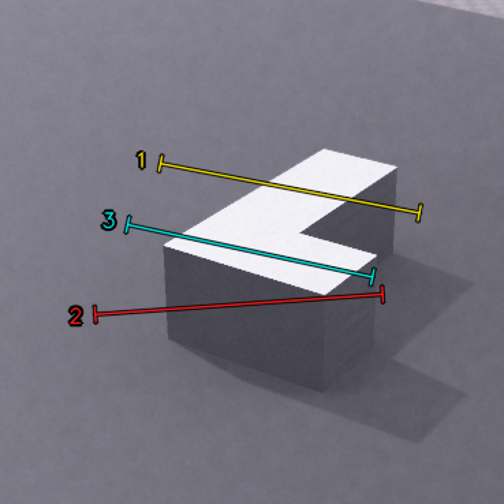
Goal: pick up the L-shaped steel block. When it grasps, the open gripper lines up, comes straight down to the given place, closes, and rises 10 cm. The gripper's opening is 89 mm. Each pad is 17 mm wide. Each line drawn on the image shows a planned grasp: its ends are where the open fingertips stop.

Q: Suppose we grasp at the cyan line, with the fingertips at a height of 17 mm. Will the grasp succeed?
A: Yes.
